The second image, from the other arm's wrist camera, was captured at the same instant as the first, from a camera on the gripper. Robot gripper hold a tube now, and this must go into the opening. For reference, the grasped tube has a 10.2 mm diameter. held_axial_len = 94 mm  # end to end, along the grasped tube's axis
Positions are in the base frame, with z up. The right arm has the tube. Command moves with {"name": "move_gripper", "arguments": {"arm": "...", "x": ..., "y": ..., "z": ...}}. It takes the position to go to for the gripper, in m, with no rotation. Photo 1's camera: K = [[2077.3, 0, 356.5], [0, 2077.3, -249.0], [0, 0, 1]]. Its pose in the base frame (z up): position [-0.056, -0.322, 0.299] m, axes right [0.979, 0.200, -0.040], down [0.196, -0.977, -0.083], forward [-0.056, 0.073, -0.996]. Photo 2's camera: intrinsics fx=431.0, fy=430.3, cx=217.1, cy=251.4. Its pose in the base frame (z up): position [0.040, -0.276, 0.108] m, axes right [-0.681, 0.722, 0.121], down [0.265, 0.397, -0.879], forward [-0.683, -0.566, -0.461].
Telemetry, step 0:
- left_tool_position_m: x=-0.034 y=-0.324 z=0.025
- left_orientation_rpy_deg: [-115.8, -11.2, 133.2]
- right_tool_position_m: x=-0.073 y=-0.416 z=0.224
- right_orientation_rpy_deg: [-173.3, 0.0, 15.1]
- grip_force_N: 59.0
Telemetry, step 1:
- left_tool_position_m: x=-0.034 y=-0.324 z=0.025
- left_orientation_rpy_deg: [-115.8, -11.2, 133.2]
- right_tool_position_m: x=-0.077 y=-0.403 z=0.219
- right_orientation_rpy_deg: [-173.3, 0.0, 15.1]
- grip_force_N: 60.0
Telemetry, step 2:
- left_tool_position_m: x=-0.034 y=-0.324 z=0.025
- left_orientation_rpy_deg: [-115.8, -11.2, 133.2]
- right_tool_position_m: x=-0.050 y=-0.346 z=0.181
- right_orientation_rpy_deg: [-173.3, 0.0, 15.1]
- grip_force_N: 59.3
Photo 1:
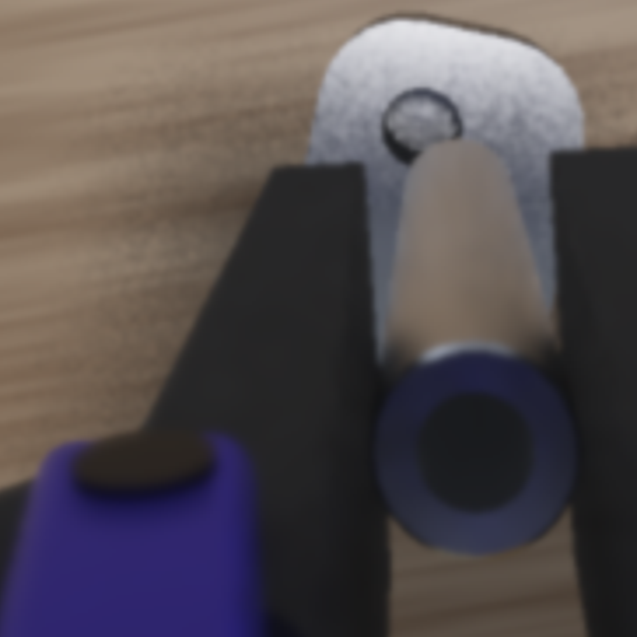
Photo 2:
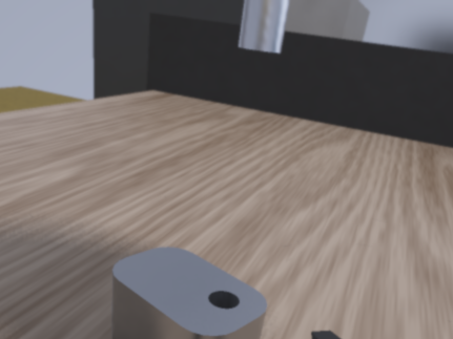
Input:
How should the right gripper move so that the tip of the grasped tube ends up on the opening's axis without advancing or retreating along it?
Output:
{"name": "move_gripper", "arguments": {"arm": "right", "x": -0.054, "y": -0.348, "z": 0.181}}

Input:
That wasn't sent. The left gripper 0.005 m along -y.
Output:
{"name": "move_gripper", "arguments": {"arm": "left", "x": -0.034, "y": -0.329, "z": 0.025}}
